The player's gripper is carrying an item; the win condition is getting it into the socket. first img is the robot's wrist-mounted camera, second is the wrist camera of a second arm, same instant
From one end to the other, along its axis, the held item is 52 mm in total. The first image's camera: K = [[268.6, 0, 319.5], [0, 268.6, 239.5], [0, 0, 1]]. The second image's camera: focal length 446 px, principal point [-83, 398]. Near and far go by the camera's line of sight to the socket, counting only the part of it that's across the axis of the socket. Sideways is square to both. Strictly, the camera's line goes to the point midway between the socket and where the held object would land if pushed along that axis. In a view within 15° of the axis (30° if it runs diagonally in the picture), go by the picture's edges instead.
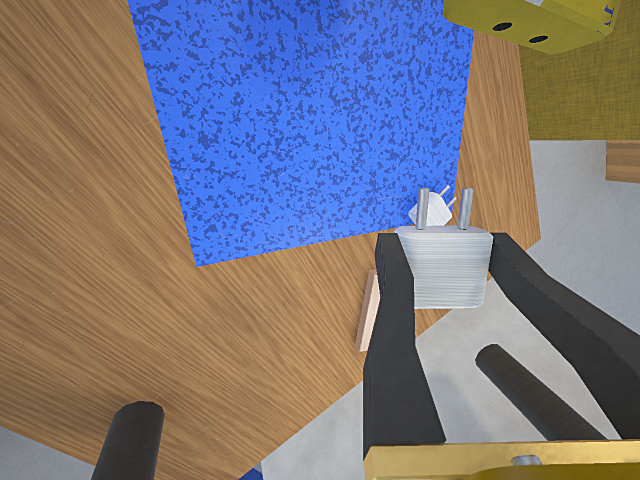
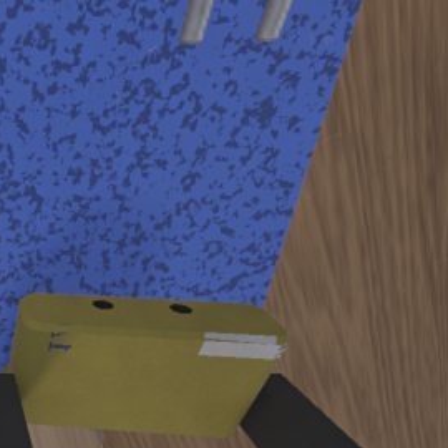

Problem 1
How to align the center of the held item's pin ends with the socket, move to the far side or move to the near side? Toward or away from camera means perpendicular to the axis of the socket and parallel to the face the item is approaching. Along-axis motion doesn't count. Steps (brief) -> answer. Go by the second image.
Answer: The second image: leading end at [227, 42], socket at [141, 306]
The first image: leading end at [446, 188], socket at [521, 33]
Let g be the gap along the axis, d the offset away from the second image's camera, and s the offset to the right in the second image
s ≈ -1.3 mm
In the second image it looks 54.8 mm out along the axis: 0.91 g + 0.41 d = 54.8
In the first image it looks -17.2 mm across the axis (right is positive): -0.98 d - 0.2 s = -17.2
Solving: g = 52.2 mm, d = 17.8 mm
Final answer: near side
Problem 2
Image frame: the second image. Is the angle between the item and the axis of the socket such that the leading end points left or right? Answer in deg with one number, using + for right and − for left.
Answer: 1
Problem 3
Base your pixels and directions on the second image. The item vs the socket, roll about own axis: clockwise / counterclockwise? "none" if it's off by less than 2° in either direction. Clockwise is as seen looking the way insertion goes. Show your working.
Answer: Across its leading end, its midline runs from [180, 43] to [272, 40]
Matched to the socket, that would run from [169, 43] to [287, 41]
So it's rolled about 22° counterclockwise
Final answer: counterclockwise
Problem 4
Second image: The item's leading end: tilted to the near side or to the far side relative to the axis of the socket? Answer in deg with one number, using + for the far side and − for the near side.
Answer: 1
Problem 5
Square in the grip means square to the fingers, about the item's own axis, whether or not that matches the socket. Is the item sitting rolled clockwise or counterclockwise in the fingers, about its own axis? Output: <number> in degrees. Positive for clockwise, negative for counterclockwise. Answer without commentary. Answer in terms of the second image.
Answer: 0
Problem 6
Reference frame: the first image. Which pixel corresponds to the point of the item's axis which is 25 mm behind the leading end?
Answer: [440, 244]
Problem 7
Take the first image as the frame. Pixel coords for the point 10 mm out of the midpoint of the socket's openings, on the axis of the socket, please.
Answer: [515, 66]
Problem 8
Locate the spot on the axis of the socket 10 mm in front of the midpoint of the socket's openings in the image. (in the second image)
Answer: [155, 268]
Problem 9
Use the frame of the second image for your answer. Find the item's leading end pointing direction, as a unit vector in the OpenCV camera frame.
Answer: [0.02, 0.77, 0.64]
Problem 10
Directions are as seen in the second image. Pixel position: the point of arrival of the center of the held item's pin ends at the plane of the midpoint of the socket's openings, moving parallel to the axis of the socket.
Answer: [145, 279]
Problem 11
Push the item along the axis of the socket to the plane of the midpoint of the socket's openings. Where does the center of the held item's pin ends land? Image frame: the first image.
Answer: [464, 50]
